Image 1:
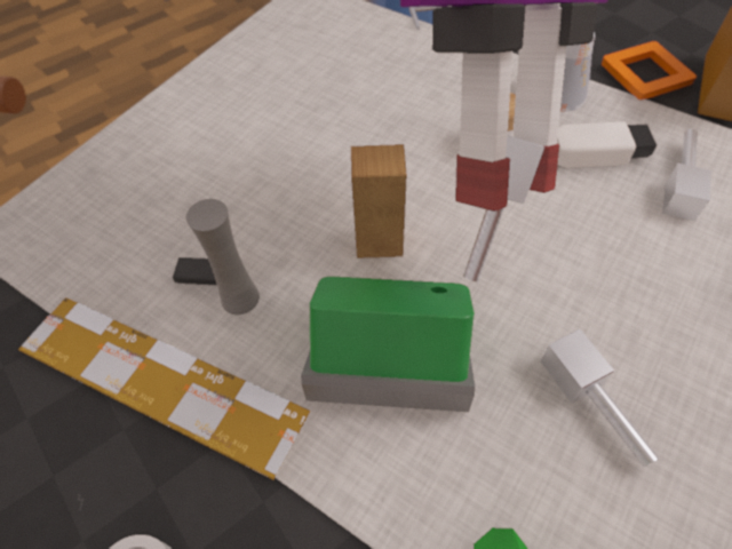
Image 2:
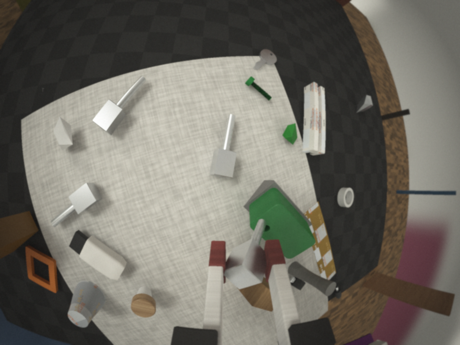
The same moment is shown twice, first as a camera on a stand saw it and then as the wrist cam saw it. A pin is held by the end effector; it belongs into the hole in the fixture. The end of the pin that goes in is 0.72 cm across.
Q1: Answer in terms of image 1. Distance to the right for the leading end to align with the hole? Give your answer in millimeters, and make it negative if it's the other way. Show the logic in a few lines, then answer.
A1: Leading end at (470, 278), hole at (438, 290)
Gap along the axis ≈ 8.3 mm
Pushed straight in, it lands at (469, 296)
Its miss has a component of 30.6 px to the right
Scale that way ≈ 2.31 px/mm
Offset = 30.6 / 2.31 = 13.2 mm
So: -13.2
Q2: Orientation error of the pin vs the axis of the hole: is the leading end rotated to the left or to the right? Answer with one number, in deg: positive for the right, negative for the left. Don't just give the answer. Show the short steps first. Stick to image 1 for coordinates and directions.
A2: Leading end at (470, 278)
50 mm back along its center line: (510, 164)
If it were straight, that would be at (482, 162)
The difference has a component of 29.0 px to the right
At about 2.54 px/mm, that's 29.0 / 2.54 = 11.4 mm
Its rear end leans asin(11.4 / 50) = 13° that way, so its leading end points to the left
So: -13
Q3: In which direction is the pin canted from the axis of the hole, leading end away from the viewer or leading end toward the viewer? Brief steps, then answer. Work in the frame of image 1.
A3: If it were straight, the pin would be seen about 68° from end-on
It's seen about 79° from end-on
Its rear end leans 79 - 68 = 11° away from the viewer, so its leading end points toward the viewer
So: toward
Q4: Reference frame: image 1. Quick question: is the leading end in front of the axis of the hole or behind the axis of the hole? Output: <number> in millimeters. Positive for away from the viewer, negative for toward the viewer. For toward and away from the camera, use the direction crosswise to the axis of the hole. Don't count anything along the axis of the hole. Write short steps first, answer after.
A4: Image 1: leading end at (470, 278), hole at (438, 290)
Image 2: leading end at (262, 222), hole at (265, 228)
Let g be the gap along the axis, d the offset away from image 1's camera, and s the offset to the right in image 1
s ≈ 13.3 mm
In image 1 it looks 5.9 mm out along the axis: 0.92 g + 0.4 d - 0.01 s = 5.9
In image 2 it looks -2.3 mm across the axis (right is positive): -0.9 d - 0.44 s = -2.3
Solving: g = 8.3 mm, d = -3.9 mm
So: -3.9
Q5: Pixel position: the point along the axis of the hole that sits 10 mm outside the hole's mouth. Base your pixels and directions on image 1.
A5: (440, 269)
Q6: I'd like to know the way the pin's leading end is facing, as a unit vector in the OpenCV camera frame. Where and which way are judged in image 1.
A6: [-0.28, 0.93, 0.24]
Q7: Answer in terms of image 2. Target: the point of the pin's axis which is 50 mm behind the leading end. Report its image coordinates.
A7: (245, 265)
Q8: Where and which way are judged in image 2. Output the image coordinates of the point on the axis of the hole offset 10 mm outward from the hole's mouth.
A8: (266, 235)
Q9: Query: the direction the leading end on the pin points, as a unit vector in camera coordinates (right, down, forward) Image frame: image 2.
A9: [0.34, -0.29, 0.90]
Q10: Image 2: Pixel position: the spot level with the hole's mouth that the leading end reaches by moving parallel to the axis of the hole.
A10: (261, 216)
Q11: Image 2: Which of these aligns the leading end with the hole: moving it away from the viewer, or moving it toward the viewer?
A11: away
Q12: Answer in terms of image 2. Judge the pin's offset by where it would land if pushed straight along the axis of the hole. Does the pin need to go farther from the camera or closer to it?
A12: Farther from the camera, by 13.6 mm.
